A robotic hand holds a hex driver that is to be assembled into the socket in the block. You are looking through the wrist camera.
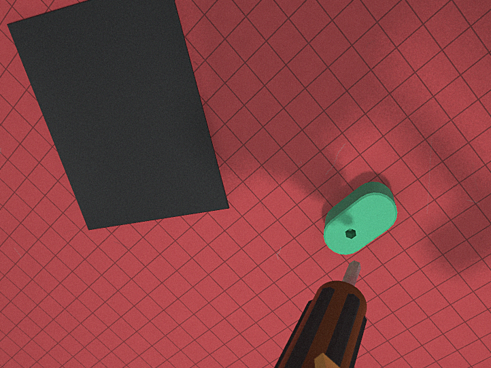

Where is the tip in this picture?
(355, 265)
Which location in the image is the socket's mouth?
(350, 233)
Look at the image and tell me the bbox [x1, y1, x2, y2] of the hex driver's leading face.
[349, 260, 361, 270]
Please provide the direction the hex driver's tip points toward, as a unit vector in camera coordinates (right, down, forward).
[0.34, -0.38, 0.86]
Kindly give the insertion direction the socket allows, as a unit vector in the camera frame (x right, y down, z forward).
[0.16, -0.39, 0.91]
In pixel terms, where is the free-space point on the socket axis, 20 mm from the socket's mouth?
(350, 249)
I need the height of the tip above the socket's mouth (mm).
33.1
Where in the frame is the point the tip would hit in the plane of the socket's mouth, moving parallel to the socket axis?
(354, 237)
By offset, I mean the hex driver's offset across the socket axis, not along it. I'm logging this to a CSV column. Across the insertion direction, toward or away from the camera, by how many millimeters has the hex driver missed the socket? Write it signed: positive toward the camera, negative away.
-2.1
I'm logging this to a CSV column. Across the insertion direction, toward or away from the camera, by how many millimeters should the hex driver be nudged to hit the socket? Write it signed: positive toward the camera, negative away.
2.1
